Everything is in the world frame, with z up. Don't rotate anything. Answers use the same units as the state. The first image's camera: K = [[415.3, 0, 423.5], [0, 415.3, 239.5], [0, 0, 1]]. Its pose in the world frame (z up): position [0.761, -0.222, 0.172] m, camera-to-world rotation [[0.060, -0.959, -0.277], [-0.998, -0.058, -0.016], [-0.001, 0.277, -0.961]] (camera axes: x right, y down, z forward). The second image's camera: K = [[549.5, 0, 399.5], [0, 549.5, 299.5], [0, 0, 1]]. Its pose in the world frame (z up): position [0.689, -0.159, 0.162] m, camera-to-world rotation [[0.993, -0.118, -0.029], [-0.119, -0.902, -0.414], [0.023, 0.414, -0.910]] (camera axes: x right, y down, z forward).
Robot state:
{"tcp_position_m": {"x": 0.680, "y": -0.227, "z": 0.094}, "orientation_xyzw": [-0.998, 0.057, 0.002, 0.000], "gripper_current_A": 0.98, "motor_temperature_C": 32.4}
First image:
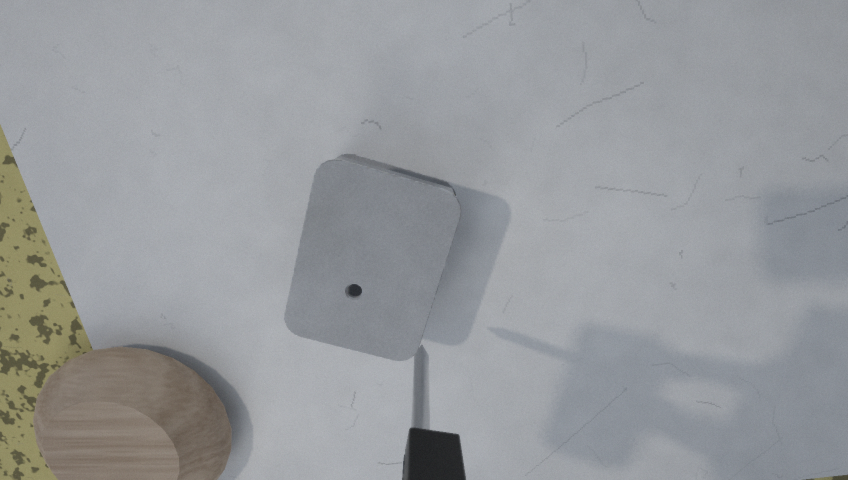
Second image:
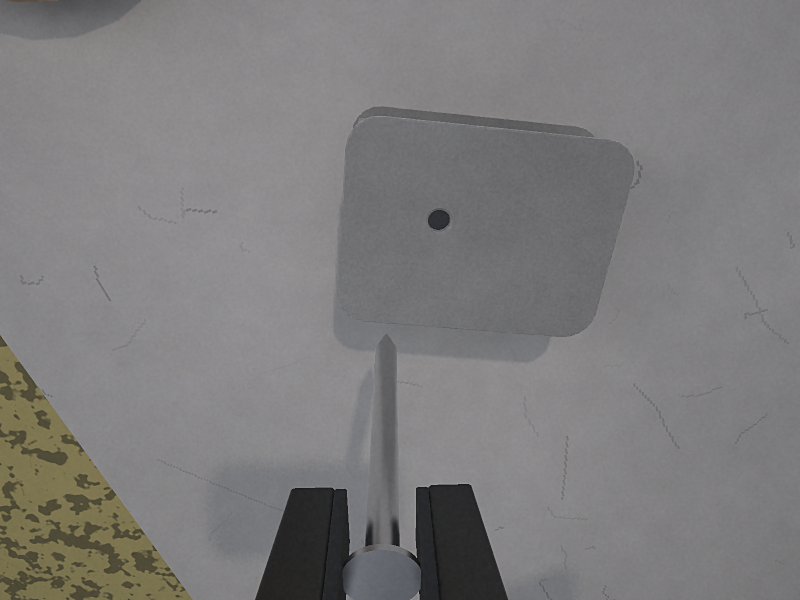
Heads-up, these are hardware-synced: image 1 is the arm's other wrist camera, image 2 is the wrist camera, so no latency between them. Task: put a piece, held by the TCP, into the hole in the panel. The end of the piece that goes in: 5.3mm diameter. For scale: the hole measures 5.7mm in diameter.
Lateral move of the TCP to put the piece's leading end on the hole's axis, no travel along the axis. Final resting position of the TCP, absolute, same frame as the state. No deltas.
{"x": 0.697, "y": -0.200, "z": 0.094}
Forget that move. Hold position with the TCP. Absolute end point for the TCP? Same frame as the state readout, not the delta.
{"x": 0.680, "y": -0.227, "z": 0.094}
